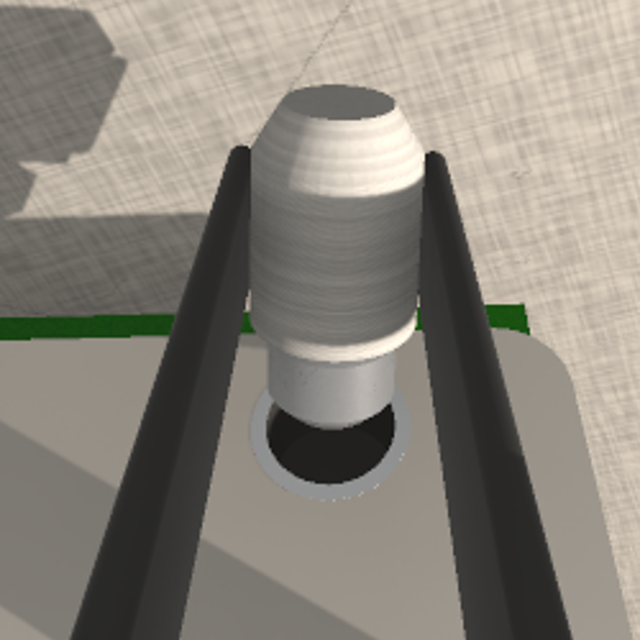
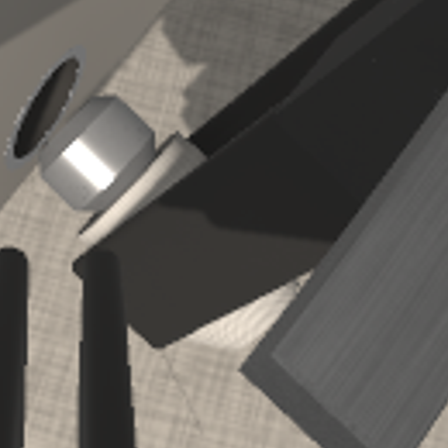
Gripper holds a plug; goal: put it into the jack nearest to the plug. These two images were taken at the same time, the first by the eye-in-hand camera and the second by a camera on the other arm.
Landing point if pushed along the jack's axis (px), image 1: (331, 418)
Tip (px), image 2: (65, 124)
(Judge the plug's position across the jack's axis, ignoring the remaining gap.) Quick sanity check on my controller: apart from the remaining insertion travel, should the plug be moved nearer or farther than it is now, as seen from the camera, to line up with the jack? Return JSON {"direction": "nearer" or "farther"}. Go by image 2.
{"direction": "nearer"}
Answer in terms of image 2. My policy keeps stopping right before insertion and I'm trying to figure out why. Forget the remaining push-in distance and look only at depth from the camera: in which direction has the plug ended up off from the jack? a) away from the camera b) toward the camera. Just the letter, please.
a
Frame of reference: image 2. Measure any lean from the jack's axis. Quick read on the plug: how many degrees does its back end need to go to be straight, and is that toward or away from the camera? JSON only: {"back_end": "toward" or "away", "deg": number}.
{"back_end": "toward", "deg": 14.4}
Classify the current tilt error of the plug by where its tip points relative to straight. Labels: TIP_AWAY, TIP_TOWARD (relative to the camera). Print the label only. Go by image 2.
TIP_TOWARD
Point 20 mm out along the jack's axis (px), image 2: (150, 169)
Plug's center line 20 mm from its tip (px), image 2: (154, 208)
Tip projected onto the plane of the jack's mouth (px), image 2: (45, 112)
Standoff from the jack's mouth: 4.0 mm
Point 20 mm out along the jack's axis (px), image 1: (322, 331)
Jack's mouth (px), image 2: (46, 108)
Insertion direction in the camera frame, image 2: [-0.83, -0.48, 0.29]
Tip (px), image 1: (330, 400)
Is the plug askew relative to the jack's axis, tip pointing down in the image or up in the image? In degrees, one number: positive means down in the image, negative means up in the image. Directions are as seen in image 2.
-13.1
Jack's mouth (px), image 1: (330, 423)
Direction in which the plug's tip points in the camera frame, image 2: [-0.72, -0.69, 0.05]
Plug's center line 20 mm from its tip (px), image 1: (333, 275)
